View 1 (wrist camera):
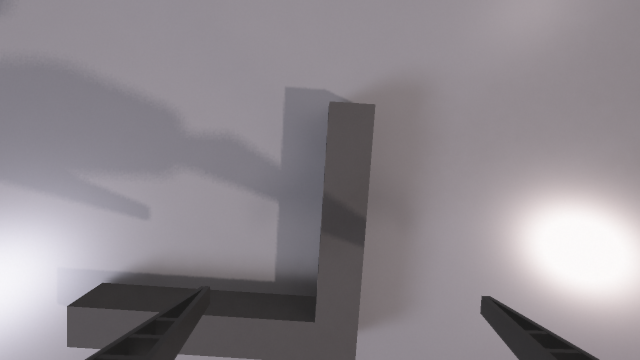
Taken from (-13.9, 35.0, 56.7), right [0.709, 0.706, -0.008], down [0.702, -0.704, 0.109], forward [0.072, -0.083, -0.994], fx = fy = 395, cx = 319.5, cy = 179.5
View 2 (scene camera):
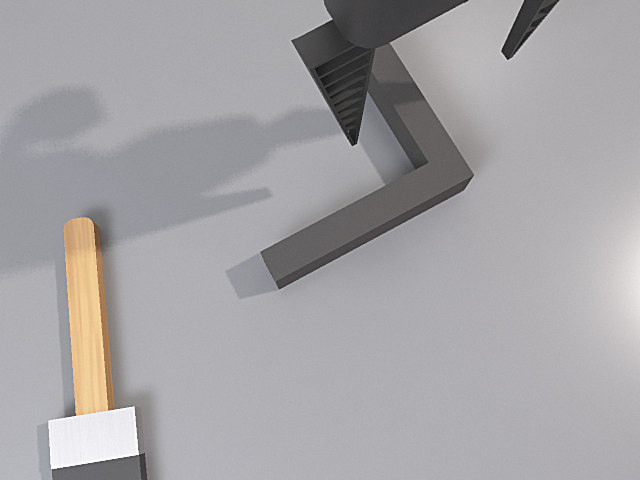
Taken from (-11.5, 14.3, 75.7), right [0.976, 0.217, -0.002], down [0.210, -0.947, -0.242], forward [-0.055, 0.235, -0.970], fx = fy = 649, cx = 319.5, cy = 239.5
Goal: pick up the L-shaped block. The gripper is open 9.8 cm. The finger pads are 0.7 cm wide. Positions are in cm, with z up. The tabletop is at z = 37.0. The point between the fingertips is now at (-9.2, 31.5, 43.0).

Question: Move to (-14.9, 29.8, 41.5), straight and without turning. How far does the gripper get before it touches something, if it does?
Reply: All the way

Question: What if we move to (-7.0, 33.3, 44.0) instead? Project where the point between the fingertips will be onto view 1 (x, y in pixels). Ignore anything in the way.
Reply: (430, 318)

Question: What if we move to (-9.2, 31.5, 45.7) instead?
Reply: (350, 337)
